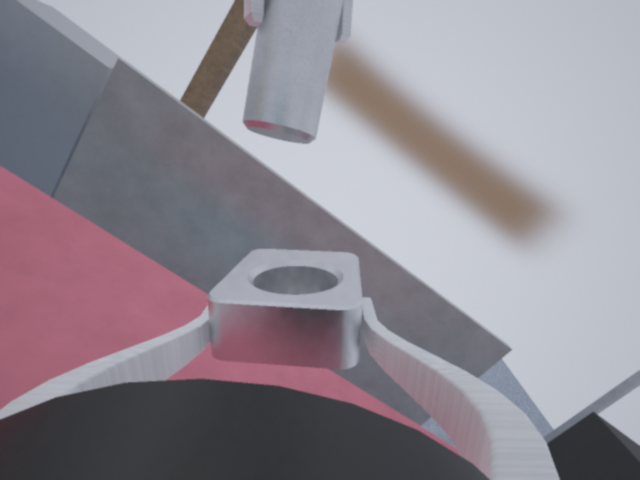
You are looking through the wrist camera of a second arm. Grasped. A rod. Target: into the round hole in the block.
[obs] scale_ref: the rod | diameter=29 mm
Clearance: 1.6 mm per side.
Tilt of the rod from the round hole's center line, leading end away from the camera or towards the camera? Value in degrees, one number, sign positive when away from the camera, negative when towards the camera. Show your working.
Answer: If it were straight, the rod would be seen about 93° from end-on
It's seen about 97° from end-on
Its rear end leans 97 - 93 = 4° away from the camera, so its leading end points towards the camera
Final answer: -4
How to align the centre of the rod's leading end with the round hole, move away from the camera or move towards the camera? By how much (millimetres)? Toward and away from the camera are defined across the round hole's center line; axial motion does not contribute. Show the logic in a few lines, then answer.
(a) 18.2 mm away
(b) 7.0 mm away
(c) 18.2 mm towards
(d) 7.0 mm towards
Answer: Leading end at (278, 136), round hole at (296, 274)
Gap along the axis ≈ 51.3 mm
Pushed straight in, it lands at (280, 260)
Its miss has a component of 14.9 px away from the camera
Scale that way ≈ 0.82 px/mm
Offset = 14.9 / 0.82 = 18.2 mm
Final answer: c
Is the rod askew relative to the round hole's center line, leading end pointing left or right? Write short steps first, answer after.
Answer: Leading end at (278, 136)
30 mm back along its center line: (293, 55)
If it were straight, that would be at (277, 50)
The difference has a component of 15.4 px right
At about 2.69 px/mm, that's 15.4 / 2.69 = 5.7 mm
Its rear end leans asin(5.7 / 30) = 11° that way, so its leading end points left
Final answer: Left
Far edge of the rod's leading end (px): (279, 139)
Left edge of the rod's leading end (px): (247, 128)
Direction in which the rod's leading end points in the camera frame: [-0.20, 0.97, 0.15]
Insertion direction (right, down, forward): [-0.02, 0.97, 0.25]
